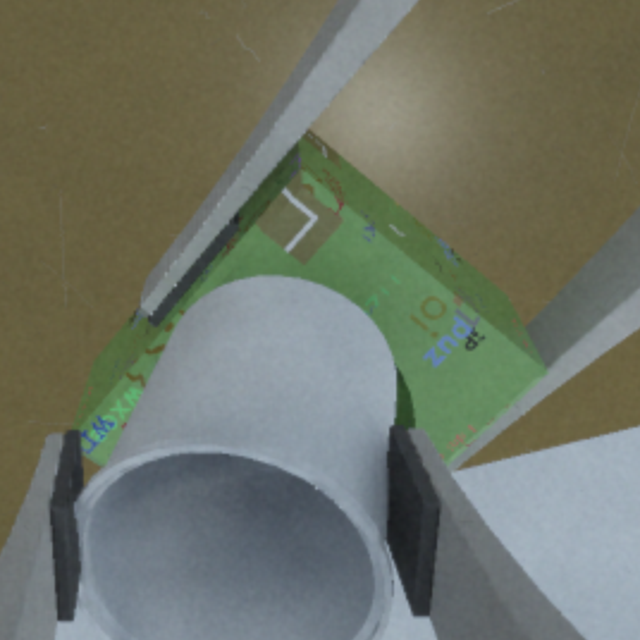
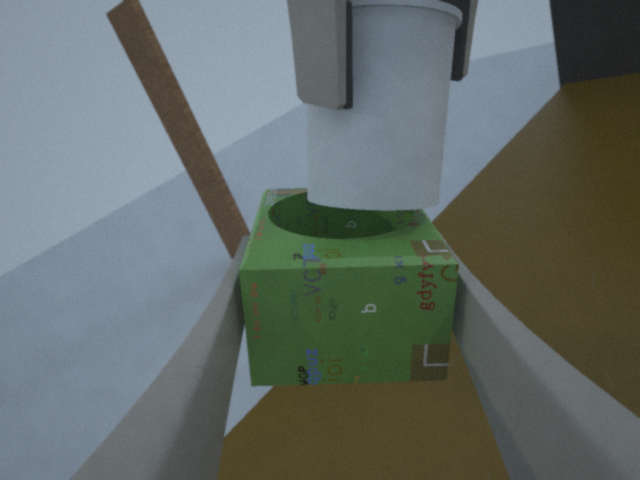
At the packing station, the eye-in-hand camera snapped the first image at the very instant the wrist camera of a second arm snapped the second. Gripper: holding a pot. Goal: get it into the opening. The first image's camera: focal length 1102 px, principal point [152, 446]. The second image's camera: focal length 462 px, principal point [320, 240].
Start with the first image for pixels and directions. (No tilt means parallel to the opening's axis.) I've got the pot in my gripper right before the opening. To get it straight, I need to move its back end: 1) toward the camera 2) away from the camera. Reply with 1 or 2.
1
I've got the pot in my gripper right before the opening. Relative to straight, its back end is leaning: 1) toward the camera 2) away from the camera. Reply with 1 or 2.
2
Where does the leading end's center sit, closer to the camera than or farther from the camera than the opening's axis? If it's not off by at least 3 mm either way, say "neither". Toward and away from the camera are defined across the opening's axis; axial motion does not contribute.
closer
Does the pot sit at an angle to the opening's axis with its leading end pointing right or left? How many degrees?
9 degrees right
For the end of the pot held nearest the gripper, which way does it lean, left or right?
left
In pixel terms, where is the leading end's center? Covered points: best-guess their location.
[278, 380]
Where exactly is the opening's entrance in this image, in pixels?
[280, 433]
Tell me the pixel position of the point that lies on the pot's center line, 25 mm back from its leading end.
[254, 464]
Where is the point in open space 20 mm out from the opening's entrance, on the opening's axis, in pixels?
[281, 487]
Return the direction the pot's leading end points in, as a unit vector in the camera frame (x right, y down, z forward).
[0.24, -0.57, 0.79]
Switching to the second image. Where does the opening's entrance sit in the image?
[340, 210]
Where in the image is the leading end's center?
[372, 200]
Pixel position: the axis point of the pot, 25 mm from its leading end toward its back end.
[375, 118]
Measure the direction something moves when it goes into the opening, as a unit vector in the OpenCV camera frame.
[0.02, 0.92, 0.40]
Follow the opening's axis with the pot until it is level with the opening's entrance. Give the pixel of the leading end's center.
[371, 220]
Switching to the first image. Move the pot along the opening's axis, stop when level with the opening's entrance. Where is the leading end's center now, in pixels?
[277, 365]
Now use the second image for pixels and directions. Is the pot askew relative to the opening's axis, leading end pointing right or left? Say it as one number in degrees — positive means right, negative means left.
-1
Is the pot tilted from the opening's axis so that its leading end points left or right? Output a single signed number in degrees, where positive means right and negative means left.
-1
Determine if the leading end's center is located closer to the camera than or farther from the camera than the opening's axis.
closer
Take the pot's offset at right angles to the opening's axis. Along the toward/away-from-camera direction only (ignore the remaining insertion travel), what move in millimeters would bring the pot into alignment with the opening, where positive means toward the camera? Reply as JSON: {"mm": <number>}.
{"mm": -9.3}
